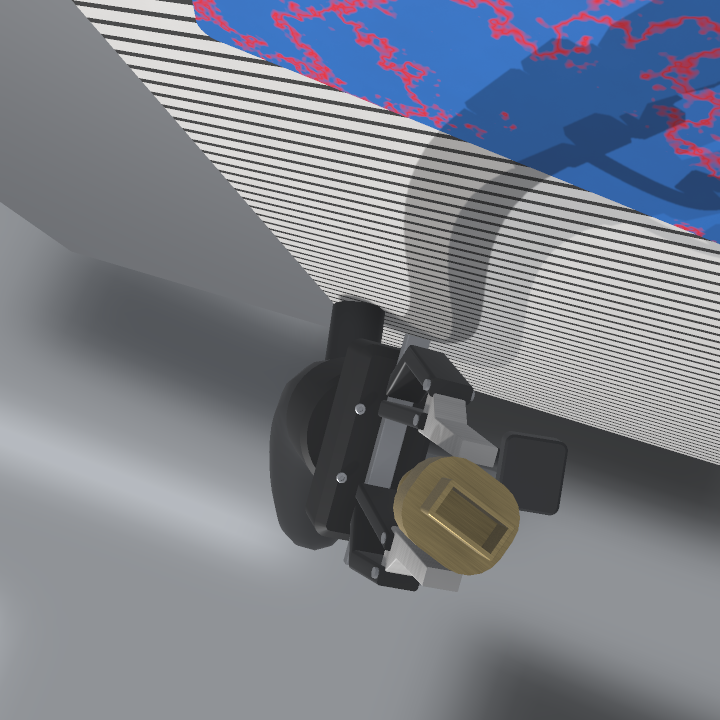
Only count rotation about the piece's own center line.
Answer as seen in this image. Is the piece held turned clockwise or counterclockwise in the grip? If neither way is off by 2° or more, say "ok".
Clockwise
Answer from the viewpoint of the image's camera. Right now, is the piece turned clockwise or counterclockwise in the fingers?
Clockwise
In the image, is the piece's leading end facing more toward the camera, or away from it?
Toward
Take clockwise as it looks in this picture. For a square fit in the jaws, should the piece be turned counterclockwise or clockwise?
Counterclockwise
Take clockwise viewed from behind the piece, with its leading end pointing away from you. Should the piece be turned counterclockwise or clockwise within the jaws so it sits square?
Clockwise
